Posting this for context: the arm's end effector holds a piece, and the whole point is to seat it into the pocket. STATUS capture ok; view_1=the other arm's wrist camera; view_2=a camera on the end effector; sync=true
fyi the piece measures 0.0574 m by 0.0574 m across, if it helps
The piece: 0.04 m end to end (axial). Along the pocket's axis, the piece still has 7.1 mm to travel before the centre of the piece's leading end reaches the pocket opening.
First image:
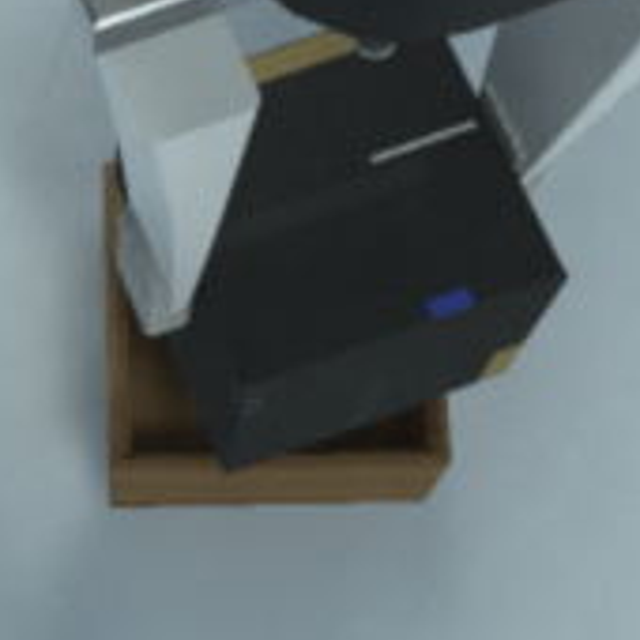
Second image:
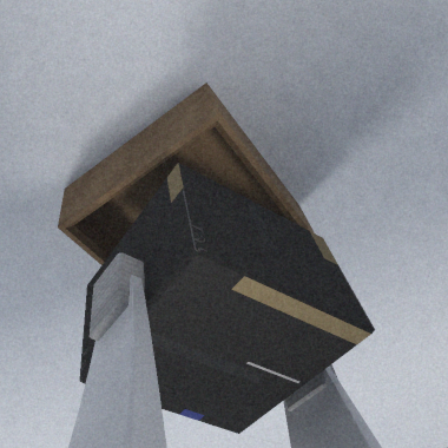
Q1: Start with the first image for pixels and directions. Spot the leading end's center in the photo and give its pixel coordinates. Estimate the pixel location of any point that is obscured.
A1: (305, 296)

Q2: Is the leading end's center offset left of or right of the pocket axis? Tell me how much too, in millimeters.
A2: 5.4 mm right

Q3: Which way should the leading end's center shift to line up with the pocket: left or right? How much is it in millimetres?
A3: 5.4 mm left

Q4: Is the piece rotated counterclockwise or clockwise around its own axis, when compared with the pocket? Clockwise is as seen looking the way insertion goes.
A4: counterclockwise

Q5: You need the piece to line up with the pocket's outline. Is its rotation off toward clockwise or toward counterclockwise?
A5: It's off toward counterclockwise.

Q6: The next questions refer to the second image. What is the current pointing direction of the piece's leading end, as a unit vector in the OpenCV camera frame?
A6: [-0.02, -0.57, 0.82]

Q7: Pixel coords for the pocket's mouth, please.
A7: (191, 236)

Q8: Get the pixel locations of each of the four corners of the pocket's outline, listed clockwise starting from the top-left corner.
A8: (73, 228), (215, 129), (306, 243), (174, 316)

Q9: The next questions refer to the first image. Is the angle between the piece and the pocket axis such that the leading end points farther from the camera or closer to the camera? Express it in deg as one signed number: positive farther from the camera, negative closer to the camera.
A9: 0.0

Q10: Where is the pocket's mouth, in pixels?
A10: (273, 308)

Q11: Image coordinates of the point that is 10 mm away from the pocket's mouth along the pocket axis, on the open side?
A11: (279, 284)

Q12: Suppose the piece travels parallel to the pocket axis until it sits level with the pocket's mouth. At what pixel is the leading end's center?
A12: (300, 312)

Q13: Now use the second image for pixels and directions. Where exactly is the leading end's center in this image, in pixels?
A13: (200, 260)

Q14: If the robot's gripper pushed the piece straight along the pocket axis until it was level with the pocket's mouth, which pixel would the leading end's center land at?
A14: (197, 246)

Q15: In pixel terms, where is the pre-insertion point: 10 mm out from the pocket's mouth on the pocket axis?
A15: (195, 255)

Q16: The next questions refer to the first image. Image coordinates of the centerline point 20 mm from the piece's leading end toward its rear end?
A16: (321, 244)

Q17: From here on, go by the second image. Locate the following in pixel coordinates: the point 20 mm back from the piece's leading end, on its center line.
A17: (210, 304)

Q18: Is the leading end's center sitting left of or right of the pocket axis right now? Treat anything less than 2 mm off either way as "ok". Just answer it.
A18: ok

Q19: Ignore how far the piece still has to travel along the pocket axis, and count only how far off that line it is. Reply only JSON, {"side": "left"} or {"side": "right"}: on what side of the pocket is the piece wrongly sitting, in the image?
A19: {"side": "right"}
